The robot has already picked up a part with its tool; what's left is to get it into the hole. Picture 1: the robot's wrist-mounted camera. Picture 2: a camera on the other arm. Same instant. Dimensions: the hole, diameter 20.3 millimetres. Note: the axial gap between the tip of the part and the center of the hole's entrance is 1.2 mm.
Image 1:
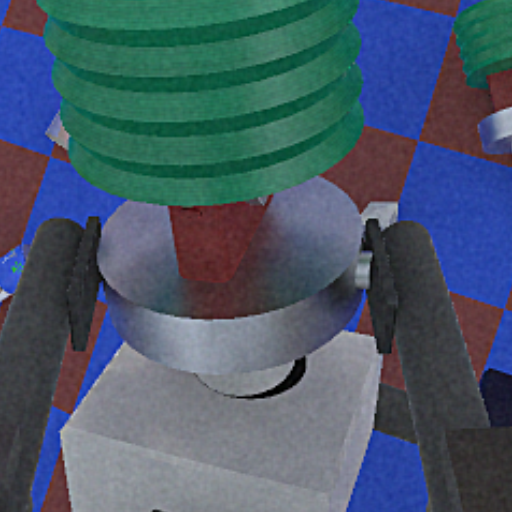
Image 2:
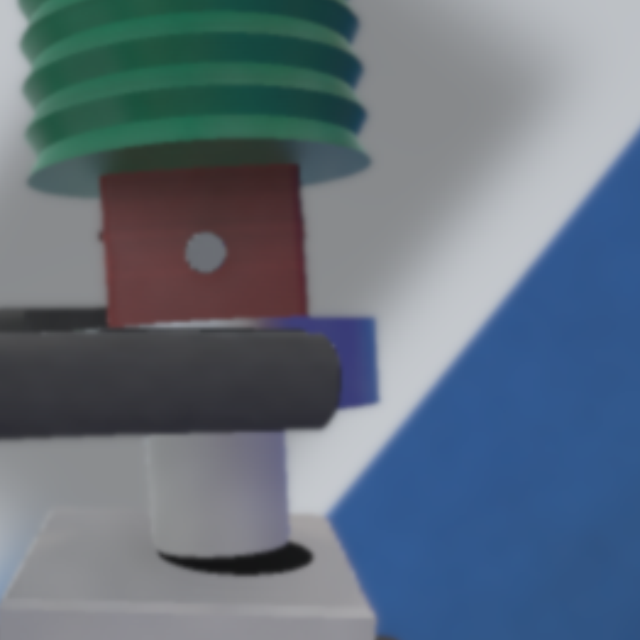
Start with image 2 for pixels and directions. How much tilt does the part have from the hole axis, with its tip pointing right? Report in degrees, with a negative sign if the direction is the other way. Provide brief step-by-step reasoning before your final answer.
Tip at (221, 543)
50 mm back along its center line: (197, 153)
If it were straight, that would be at (233, 148)
The difference has a component of 36.0 px left
At about 8.08 px/mm, that's 36.0 / 8.08 = 4.5 mm
Its back end leans asin(4.5 / 50) = 5° that way, so its tip points right
Answer: 5
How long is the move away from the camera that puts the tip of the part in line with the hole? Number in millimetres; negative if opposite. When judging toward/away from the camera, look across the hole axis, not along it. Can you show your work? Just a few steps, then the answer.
Image 2: tip at (221, 543), hole at (235, 552)
Image 1: tip at (244, 361), hole at (249, 360)
Let g be the gap along the axis, d the offset away from image 2's camera, and s the offset to the right in image 2
s ≈ -1.9 mm
In image 2 it looks 1.2 mm out along the axis: 0.96 g + 0.27 d = 1.2
In image 1 it looks -0.9 mm across the axis (right is positive): -0.94 d + 0.33 s = -0.9
Solving: g = 1.2 mm, d = 0.3 mm
Answer: -0.3
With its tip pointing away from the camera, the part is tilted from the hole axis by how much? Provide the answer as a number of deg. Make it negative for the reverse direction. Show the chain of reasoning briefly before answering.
If it were straight, the part would be seen about 75° from end-on
It's seen about 79° from end-on
Its back end leans 79 - 75 = 4° away from the camera, so its tip points towards the camera
Answer: -4
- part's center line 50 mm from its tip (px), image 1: (212, 107)
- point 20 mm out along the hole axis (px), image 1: (251, 268)
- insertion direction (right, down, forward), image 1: [0.01, 0.89, 0.46]
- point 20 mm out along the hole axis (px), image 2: (241, 398)
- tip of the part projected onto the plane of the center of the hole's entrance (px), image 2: (221, 551)
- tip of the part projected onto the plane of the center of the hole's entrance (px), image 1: (244, 366)
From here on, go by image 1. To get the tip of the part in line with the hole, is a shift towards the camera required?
no
